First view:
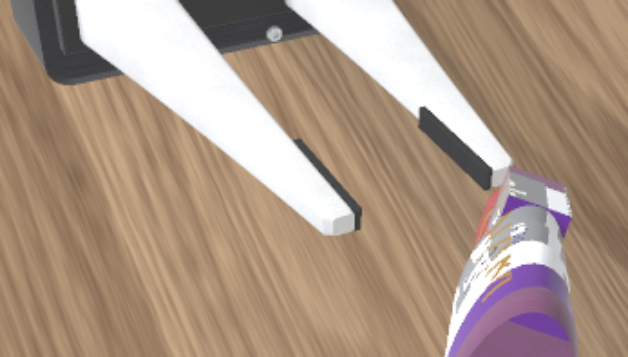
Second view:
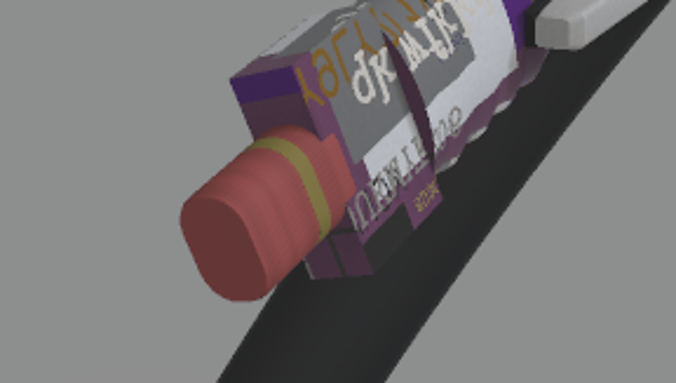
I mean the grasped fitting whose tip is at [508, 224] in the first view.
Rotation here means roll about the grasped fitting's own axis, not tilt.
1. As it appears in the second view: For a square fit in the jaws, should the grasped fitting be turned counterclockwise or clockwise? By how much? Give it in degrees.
19° clockwise

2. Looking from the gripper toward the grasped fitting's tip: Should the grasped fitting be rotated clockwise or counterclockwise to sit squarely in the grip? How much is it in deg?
19° counterclockwise

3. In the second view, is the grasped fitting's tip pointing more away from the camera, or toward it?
Toward

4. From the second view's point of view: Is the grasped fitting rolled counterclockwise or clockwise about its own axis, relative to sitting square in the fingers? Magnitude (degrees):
19° counterclockwise
